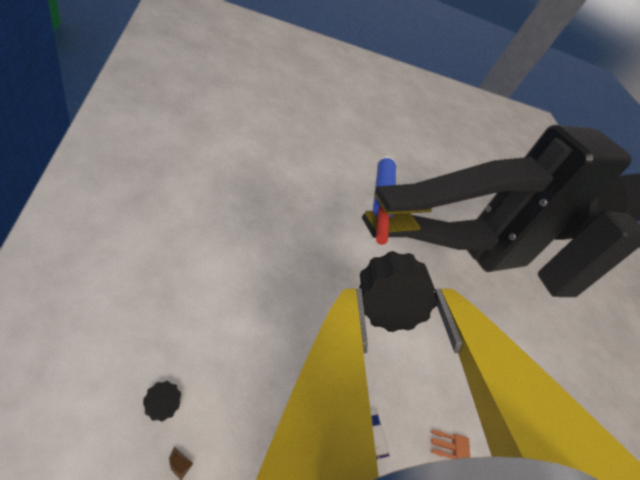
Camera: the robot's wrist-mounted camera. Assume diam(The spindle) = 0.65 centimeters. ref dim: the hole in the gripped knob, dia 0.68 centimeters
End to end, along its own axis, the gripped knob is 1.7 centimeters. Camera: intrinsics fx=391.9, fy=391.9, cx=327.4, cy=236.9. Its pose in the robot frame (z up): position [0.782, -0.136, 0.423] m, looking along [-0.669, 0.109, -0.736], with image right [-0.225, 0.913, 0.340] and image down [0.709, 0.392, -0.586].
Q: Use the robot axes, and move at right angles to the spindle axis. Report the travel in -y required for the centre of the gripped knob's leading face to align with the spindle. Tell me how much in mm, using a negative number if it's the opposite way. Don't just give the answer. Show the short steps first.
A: Move right ≈ -6.6 mm, along [-0.09, 0.90, 0.42]
Move away from the camera ≈ -1.3 mm, along [0.19, 0.43, -0.88]
y: -6.6 × 0.9 + -1.3 × 0.43 = -6.5 mm
Final answer: 6.5
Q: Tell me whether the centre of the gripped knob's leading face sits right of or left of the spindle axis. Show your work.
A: Leading end at [393, 280], spindle at [381, 239]
Gap along the axis ≈ 30.5 mm
Pushed straight on, it lands at [394, 242]
Its miss has a component of 12.5 px right
Scale that way ≈ 1.91 px/mm
Offset = 12.5 / 1.91 = 6.5 mm
Final answer: Right
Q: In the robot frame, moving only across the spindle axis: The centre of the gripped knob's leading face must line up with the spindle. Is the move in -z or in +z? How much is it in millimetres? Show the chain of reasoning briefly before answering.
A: Move right ≈ -6.6 mm, along [-0.09, 0.90, 0.42]
Move away from the camera ≈ -1.3 mm, along [0.19, 0.43, -0.88]
z: -6.6 × 0.42 + -1.3 × -0.88 = -1.6 mm
Final answer: 1.6 mm -z
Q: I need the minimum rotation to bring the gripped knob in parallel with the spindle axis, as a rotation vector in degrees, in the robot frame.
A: [1, 8, -6]
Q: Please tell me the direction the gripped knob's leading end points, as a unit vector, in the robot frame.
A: [-0.93, -0.10, -0.34]
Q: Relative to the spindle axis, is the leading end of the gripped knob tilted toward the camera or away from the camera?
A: Away
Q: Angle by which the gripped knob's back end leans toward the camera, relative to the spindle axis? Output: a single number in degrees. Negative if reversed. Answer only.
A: 5
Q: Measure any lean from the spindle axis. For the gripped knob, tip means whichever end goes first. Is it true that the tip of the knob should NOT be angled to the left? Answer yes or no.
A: yes
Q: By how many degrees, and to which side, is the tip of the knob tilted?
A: 9° to the left
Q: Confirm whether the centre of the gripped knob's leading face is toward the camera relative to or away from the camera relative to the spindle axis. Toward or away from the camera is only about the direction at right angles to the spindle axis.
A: Away
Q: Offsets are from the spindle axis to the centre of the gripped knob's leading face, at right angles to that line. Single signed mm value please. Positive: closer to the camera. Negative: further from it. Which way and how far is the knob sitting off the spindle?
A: -1.3
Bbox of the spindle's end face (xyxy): [375, 234, 388, 244]
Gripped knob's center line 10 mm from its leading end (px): [396, 294]
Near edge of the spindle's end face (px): [382, 234]
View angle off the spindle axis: 35°
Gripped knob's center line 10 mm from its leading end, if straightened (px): [393, 295]
